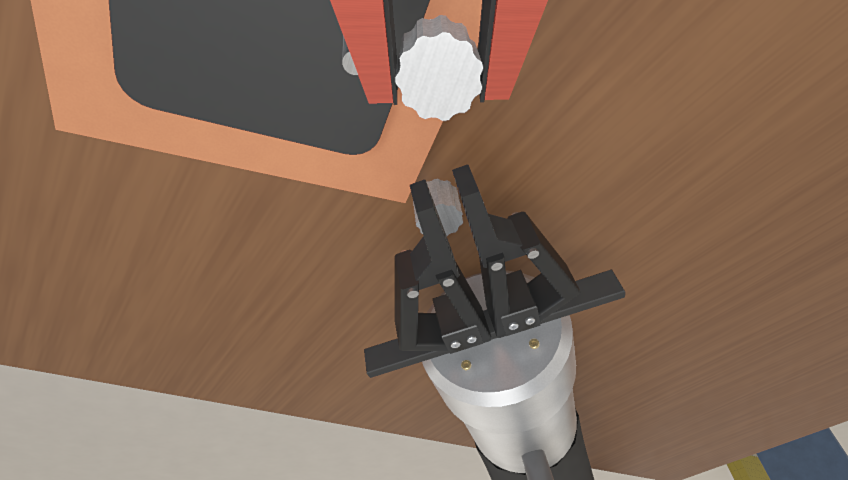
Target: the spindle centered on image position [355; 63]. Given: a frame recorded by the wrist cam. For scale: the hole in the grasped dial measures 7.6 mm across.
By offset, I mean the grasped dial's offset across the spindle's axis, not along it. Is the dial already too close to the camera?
Yes
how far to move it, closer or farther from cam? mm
farther, 0.6 mm
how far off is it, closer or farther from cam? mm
closer, 0.6 mm
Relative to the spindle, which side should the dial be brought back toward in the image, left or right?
Left
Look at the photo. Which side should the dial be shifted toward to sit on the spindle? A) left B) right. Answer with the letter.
A
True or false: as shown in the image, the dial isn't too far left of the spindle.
True
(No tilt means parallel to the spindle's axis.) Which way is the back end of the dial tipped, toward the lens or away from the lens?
Toward the lens
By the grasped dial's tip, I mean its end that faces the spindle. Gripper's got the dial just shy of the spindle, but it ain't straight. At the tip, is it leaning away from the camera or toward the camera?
Away
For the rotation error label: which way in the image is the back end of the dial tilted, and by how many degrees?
Left, 4°
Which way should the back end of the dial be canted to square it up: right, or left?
It should be canted right.
